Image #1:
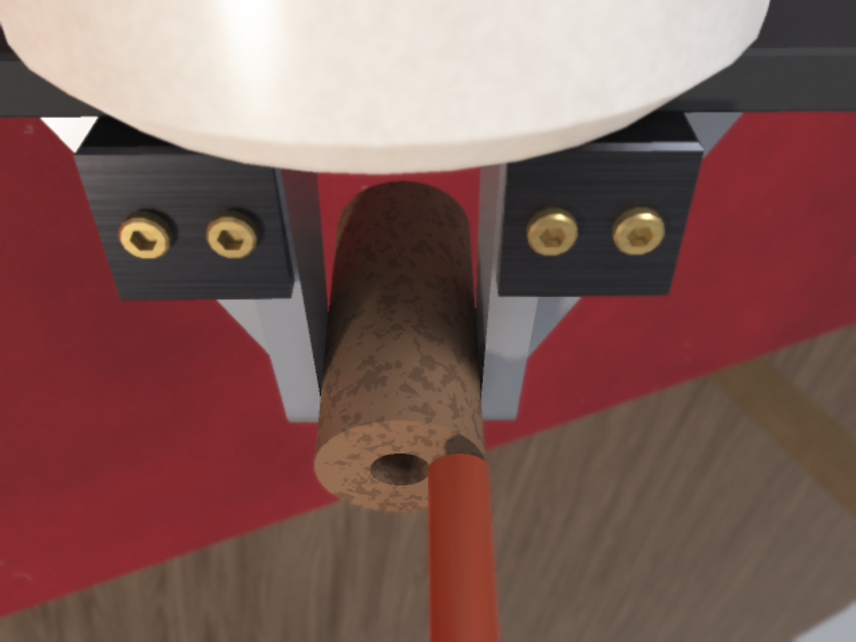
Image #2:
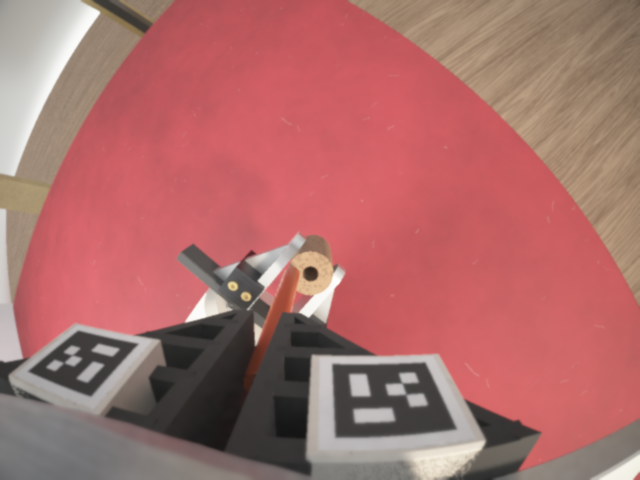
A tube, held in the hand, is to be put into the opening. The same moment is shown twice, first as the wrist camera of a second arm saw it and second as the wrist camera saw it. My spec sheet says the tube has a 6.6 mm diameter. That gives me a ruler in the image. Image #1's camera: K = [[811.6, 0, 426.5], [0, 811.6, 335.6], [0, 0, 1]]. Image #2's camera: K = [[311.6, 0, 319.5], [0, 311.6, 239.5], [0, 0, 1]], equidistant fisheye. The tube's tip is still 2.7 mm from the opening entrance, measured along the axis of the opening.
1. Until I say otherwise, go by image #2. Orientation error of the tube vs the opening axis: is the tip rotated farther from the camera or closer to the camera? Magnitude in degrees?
0°
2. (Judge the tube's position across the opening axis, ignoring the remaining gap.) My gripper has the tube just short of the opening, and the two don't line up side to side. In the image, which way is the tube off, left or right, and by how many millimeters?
Left, 7.7 mm
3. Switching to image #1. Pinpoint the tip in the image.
[457, 470]
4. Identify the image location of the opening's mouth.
[400, 469]
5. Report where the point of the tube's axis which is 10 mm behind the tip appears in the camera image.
[461, 555]
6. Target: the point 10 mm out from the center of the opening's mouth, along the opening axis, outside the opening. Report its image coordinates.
[399, 550]
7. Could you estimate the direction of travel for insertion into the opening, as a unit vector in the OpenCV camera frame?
[-0.01, -0.75, 0.66]
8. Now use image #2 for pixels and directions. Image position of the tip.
[292, 273]
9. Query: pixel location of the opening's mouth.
[310, 273]
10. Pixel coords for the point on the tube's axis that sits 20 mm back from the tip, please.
[287, 290]
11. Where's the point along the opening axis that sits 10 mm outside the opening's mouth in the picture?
[309, 281]
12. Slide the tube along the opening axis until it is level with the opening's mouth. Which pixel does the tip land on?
[292, 271]
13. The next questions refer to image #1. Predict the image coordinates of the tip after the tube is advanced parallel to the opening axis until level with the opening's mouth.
[457, 448]
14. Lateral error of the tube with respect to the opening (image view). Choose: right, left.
Right
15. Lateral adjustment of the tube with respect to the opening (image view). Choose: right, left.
Left
